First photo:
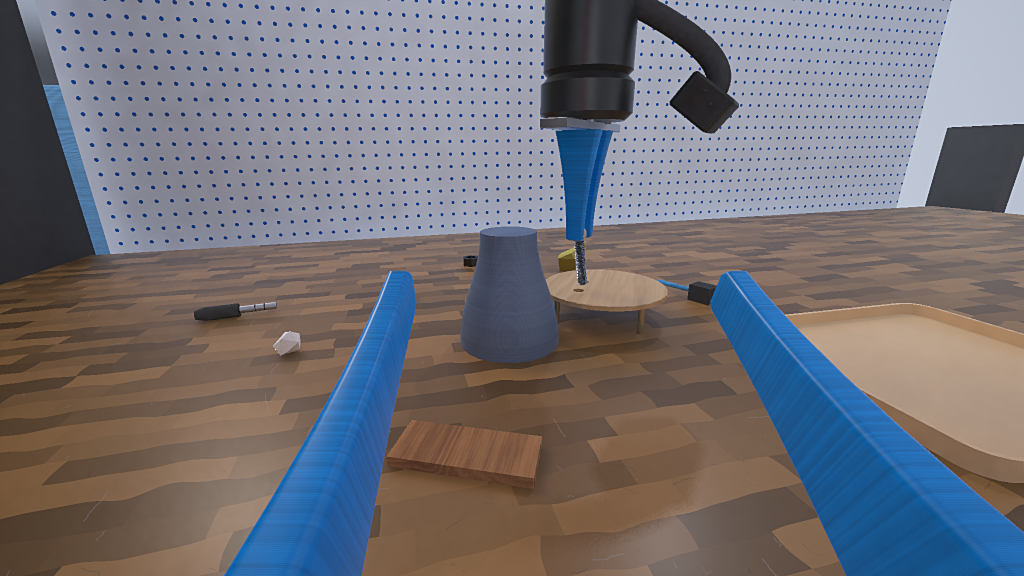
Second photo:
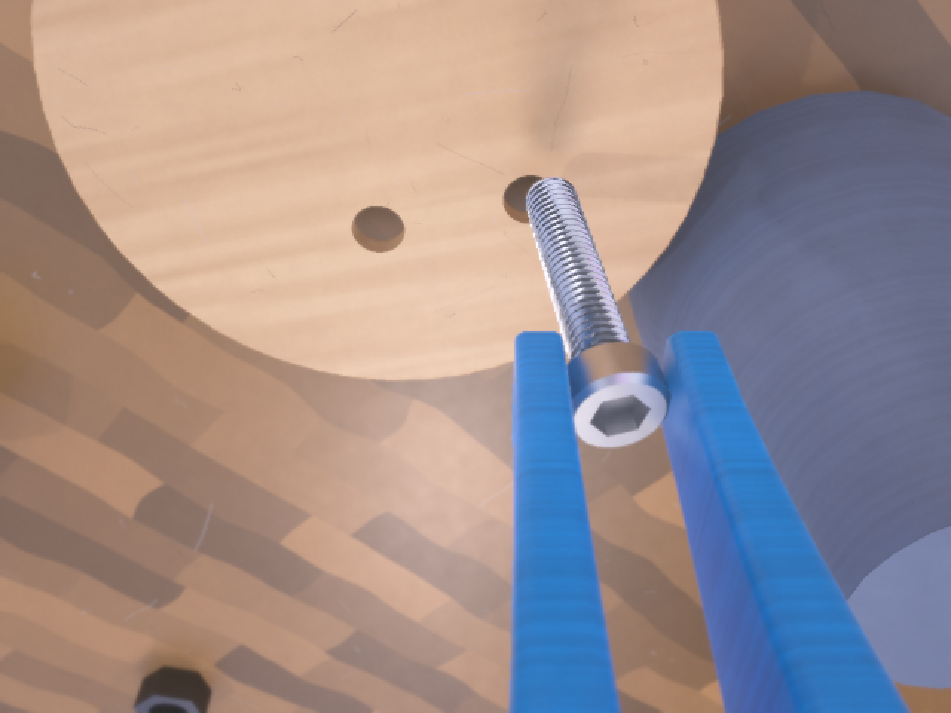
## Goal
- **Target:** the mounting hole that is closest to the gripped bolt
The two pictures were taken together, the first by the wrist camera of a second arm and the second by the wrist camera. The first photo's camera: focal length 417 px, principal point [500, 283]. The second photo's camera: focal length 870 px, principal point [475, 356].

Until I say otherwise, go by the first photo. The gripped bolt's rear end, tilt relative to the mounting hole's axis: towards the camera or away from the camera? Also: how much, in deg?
4° towards
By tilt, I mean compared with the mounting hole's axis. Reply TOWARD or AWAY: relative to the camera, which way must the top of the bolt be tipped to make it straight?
AWAY
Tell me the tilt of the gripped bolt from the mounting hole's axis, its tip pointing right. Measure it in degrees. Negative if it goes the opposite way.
7
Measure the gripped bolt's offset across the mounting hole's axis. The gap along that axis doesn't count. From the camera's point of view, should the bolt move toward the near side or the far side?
Toward the far side.
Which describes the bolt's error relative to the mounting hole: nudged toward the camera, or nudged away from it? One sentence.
It's nudged toward the camera.
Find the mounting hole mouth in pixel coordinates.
[578, 290]
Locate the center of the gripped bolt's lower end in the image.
[582, 283]
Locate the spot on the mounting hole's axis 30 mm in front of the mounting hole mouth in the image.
[580, 254]
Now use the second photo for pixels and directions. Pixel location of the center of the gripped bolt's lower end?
[550, 197]
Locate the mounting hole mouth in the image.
[529, 200]
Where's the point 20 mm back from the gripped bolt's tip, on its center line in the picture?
[576, 279]
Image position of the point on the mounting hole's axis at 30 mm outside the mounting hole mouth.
[540, 308]
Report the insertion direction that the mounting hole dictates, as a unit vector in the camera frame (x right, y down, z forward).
[0.00, -0.63, 0.78]
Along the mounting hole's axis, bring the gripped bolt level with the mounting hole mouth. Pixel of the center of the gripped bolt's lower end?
[547, 176]
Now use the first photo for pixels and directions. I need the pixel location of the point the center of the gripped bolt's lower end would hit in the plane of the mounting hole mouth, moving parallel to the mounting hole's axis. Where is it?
[582, 292]
